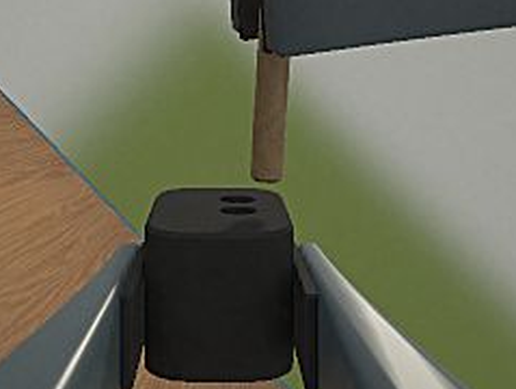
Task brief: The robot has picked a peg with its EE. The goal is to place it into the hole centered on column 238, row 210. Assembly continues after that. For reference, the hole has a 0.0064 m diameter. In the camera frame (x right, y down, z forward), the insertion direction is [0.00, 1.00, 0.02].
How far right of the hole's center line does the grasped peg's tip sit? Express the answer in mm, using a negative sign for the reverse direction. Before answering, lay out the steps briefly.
Leading end at (266, 181), hole at (238, 210)
Gap along the axis ≈ 4.5 mm
Pushed straight in, it lands at (266, 206)
Its miss has a component of 27.6 px right
Scale that way ≈ 5.86 px/mm
Offset = 27.6 / 5.86 = 4.7 mm
So: +4.7
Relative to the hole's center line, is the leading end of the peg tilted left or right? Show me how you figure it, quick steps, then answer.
Leading end at (266, 181)
20 mm back along its center line: (273, 65)
If it were straight, that would be at (266, 65)
The difference has a component of 6.6 px right
At about 5.82 px/mm, that's 6.6 / 5.82 = 1.1 mm
Its back end leans asin(1.1 / 20) = 3° that way, so its leading end points left
So: Left
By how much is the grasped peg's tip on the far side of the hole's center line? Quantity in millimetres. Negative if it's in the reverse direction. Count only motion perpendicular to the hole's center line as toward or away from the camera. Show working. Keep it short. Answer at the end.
Leading end at (266, 181), hole at (238, 210)
Gap along the axis ≈ 4.5 mm
Pushed straight in, it lands at (266, 206)
Its miss has a component of 3.6 px away from the camera
Scale that way ≈ 1.26 px/mm
Offset = 3.6 / 1.26 = 2.9 mm
So: +2.9
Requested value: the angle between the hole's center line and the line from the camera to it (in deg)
78°
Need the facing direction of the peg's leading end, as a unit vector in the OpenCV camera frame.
[-0.06, 1.00, 0.01]
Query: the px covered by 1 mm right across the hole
5.9
